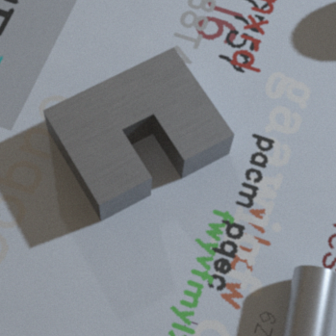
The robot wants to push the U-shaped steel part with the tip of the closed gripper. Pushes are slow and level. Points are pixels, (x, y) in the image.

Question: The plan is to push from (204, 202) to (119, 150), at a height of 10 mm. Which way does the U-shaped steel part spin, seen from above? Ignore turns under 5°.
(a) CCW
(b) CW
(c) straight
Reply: b

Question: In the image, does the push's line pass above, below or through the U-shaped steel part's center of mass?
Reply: Below it

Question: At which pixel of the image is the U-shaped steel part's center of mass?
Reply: (136, 129)

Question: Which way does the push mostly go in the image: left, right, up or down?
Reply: left
